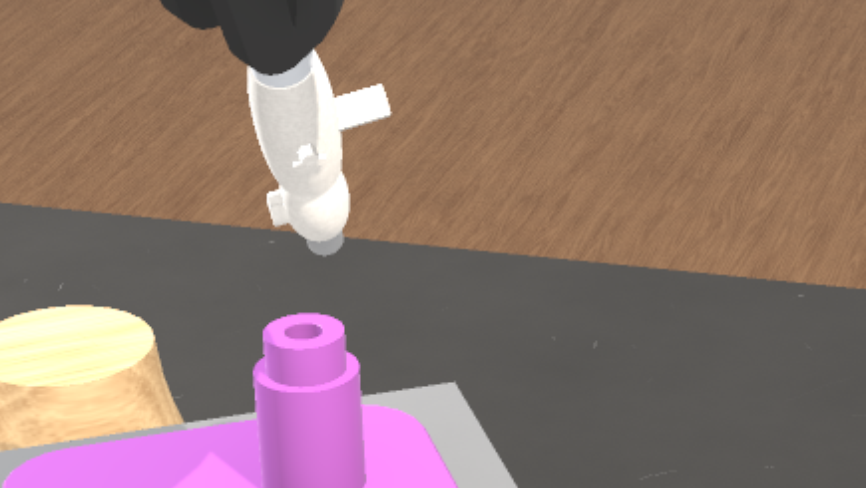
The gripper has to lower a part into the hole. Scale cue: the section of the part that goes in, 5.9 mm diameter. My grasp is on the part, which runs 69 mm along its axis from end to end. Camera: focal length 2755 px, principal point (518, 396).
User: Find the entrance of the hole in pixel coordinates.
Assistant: (303, 331)
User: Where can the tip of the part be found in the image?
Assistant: (325, 240)
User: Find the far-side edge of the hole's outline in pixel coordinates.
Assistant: (303, 322)
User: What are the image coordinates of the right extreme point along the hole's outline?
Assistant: (322, 329)
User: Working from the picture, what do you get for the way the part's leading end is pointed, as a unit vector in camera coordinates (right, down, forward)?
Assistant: [0.08, 0.51, 0.86]
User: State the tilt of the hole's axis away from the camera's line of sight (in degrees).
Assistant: 64 degrees
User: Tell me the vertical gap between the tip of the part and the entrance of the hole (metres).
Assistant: 0.014 m
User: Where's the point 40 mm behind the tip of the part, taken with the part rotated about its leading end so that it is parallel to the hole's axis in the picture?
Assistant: (310, 0)
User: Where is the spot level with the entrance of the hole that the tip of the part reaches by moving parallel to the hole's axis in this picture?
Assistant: (330, 319)
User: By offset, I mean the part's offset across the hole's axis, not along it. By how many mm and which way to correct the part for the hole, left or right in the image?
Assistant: 4 mm left
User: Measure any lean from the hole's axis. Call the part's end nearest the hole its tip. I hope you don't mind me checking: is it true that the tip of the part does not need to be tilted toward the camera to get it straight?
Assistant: No
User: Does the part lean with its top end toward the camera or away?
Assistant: toward
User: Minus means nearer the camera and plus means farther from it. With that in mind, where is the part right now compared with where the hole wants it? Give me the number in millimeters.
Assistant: +4 mm
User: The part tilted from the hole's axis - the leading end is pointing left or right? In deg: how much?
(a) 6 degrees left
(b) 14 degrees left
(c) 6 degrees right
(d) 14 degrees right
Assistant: c
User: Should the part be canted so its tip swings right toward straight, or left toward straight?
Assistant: Left
